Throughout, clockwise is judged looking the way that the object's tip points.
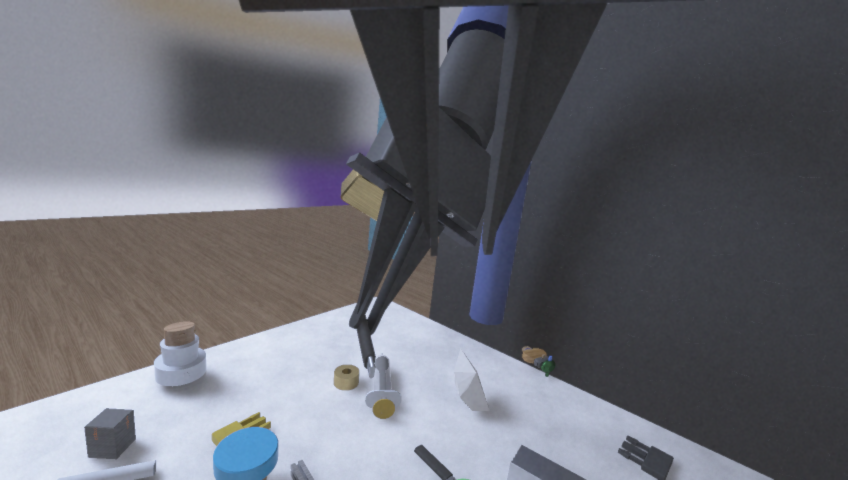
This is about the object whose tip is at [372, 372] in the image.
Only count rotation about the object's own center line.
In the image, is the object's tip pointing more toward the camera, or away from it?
toward
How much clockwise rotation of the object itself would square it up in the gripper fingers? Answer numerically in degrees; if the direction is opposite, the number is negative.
-31
